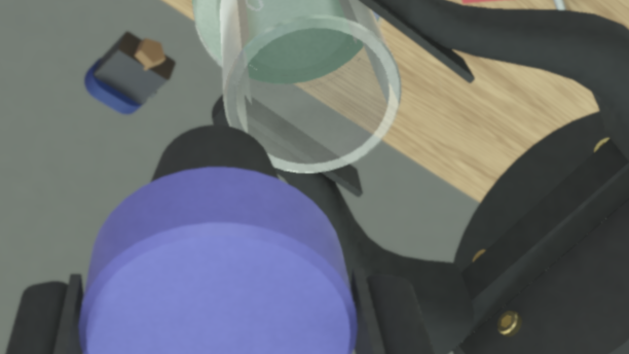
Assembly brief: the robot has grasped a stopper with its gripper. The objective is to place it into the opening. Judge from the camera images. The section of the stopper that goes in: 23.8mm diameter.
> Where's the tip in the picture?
[214, 174]
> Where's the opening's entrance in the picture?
[312, 98]
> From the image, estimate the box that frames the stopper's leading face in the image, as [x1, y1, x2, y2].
[157, 124, 272, 221]
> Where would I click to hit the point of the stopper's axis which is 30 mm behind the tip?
[217, 304]
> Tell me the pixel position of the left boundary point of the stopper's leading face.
[158, 181]
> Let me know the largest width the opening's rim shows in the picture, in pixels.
154 px
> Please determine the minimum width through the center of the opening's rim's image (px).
134 px
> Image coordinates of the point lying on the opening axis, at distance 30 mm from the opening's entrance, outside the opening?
[339, 209]
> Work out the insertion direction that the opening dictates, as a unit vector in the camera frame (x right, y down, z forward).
[-0.01, -0.48, 0.88]
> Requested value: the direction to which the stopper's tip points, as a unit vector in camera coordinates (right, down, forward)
[-0.01, -0.48, 0.88]
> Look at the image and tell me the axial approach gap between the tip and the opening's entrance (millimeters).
5.6 mm
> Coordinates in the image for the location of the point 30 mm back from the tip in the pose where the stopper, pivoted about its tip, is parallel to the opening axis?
[217, 304]
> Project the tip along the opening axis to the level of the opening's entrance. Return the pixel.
[214, 156]
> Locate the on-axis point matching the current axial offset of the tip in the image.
[317, 116]
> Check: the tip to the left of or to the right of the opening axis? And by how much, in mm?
left, 16.7 mm
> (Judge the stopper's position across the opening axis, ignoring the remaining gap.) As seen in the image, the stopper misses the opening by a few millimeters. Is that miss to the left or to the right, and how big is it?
To the left, 16.7 mm
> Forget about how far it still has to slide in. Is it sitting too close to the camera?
No
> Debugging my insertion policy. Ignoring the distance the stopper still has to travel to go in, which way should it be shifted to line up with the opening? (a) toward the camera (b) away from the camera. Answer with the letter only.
a
